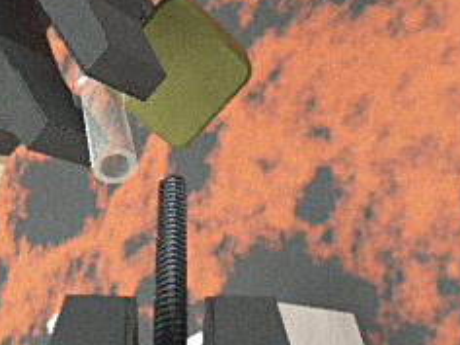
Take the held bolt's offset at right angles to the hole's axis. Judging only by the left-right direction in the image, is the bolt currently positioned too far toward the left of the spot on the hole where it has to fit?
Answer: No
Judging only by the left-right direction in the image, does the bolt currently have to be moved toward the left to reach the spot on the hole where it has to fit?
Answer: Yes
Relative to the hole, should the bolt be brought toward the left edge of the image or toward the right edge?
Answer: It should be brought toward the left edge.
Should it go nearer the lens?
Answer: No
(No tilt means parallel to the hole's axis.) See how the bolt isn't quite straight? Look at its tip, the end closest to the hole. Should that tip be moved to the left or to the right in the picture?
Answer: Left
